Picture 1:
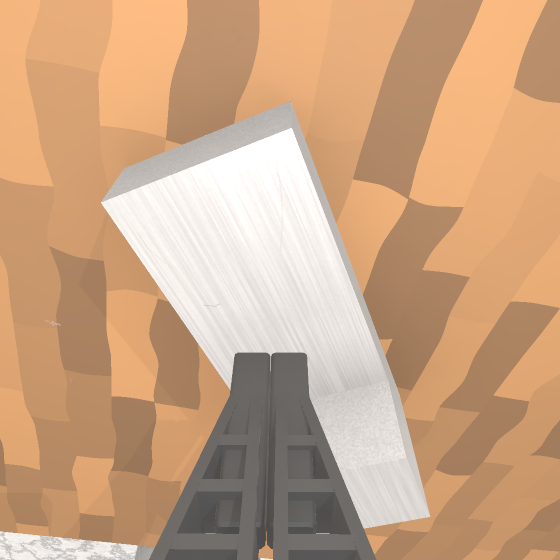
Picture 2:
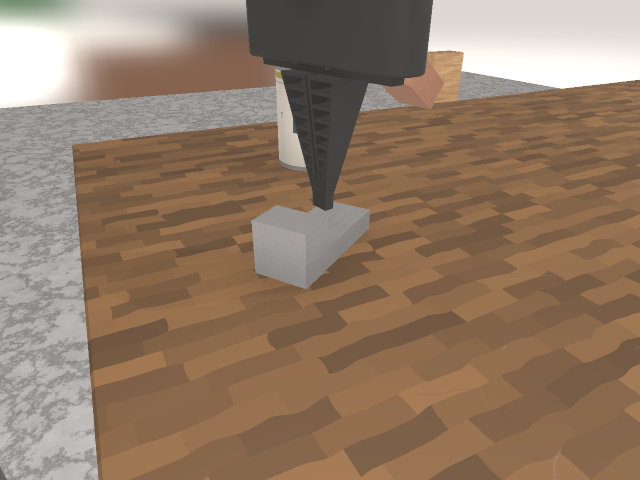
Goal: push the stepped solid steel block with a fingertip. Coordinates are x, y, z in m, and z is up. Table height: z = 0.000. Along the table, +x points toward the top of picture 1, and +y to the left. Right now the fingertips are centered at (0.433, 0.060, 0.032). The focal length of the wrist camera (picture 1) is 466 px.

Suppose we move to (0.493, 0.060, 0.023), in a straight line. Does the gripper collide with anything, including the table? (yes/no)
no
